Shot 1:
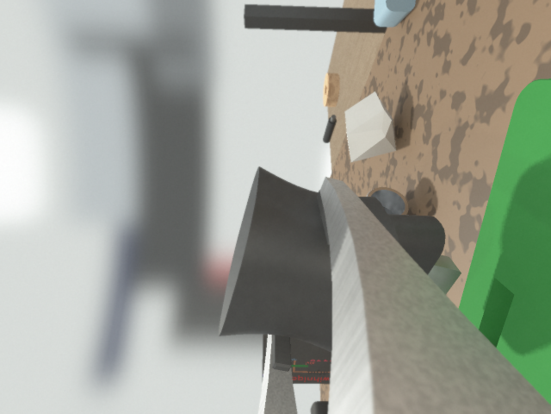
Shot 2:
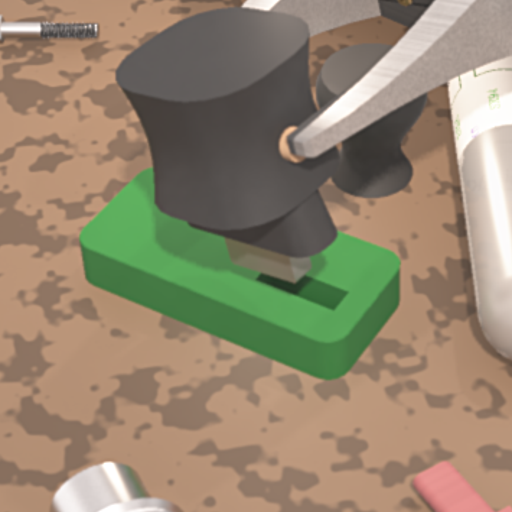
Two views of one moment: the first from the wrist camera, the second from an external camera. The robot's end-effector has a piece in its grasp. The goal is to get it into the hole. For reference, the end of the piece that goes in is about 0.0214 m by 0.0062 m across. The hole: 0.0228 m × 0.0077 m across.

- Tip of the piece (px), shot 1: (437, 292)
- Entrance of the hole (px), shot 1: (492, 321)
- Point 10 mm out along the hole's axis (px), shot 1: (456, 320)
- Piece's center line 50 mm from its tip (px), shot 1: (272, 254)
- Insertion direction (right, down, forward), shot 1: [1.00, 0.02, 0.02]
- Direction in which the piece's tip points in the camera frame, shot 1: [0.96, 0.24, 0.13]
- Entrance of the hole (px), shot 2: (301, 285)
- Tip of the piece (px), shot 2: (271, 266)
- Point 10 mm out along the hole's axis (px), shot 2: (300, 256)
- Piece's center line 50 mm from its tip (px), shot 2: (221, 87)
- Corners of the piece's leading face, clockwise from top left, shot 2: (233, 264), (249, 251), (310, 269), (295, 283)
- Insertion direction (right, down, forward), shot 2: [0.05, 0.75, 0.66]
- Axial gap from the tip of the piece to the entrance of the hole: 12 mm
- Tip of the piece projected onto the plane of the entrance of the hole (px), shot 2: (273, 301)
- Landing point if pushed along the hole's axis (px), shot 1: (477, 293)

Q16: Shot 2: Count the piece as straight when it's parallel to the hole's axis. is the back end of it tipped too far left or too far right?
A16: left

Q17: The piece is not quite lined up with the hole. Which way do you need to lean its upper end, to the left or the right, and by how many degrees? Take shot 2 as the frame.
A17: To the right, 11°

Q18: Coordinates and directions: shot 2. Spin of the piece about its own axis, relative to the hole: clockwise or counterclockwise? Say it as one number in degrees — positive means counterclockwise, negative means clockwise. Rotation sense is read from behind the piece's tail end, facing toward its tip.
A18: -9

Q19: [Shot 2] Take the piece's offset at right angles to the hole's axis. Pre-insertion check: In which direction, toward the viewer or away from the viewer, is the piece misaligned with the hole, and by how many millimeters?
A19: Toward the viewer, 5 mm

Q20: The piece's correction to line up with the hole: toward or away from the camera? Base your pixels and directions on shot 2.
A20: Away

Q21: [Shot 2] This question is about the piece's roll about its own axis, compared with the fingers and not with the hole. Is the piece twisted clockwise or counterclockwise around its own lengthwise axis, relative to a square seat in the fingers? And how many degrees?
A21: 0 deg

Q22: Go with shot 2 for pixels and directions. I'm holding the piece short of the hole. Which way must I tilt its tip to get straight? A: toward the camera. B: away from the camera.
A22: B
